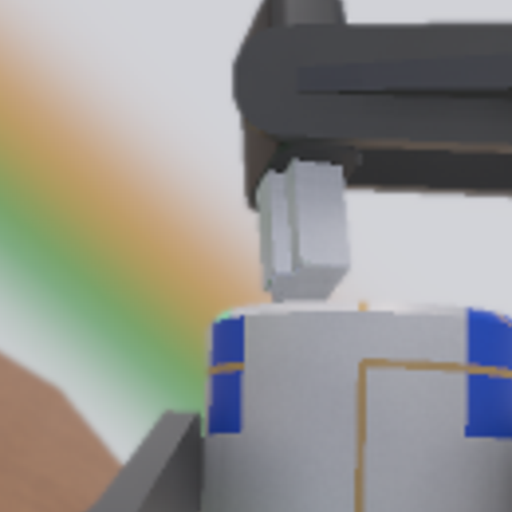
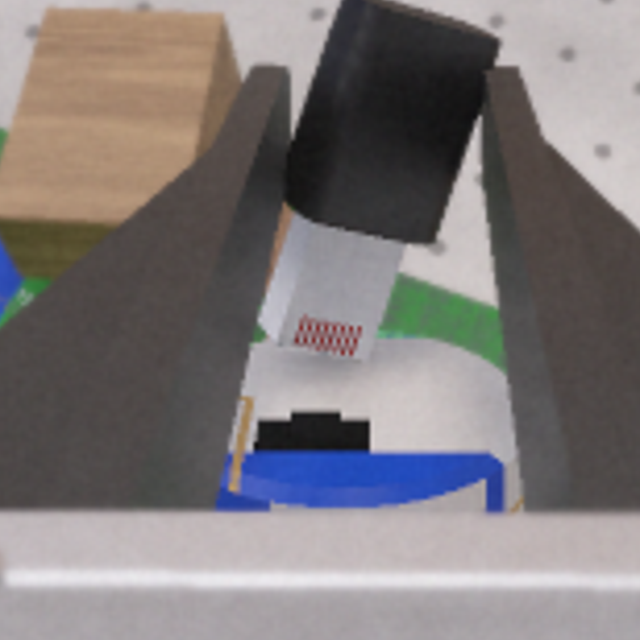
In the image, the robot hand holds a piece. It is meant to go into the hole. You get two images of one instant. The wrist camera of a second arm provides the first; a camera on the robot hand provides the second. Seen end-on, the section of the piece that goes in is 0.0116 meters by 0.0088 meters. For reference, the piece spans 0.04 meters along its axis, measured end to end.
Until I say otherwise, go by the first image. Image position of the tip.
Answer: (311, 287)

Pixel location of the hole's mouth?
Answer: (432, 318)

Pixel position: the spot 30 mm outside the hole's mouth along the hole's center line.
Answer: (436, 85)

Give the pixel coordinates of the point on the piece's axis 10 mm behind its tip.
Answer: (305, 218)

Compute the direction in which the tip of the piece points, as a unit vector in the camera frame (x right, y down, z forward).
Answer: [0.09, 0.89, -0.45]

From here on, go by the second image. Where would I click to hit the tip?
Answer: (311, 343)

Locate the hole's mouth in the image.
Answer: (313, 435)

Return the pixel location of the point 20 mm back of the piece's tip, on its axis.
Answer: (367, 178)

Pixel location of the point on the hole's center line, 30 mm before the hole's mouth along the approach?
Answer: (311, 160)

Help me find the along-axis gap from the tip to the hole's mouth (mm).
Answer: 3.5

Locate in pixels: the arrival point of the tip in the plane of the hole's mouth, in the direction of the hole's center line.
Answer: (311, 371)

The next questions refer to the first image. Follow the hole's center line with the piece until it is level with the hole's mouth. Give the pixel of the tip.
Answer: (310, 315)

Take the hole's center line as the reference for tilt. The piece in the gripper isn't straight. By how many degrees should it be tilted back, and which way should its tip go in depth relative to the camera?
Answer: 18.7°, tip away from the camera

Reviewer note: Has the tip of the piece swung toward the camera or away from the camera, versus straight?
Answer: The tip has swung 18.7° toward the camera.

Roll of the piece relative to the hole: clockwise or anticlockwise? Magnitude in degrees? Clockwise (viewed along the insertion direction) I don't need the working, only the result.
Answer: 22.3° anticlockwise

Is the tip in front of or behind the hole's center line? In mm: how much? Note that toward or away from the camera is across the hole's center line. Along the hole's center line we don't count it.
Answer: 0.8 mm in front

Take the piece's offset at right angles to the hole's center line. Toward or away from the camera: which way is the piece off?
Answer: Toward the camera

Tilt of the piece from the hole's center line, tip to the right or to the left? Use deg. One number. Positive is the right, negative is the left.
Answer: 6.2
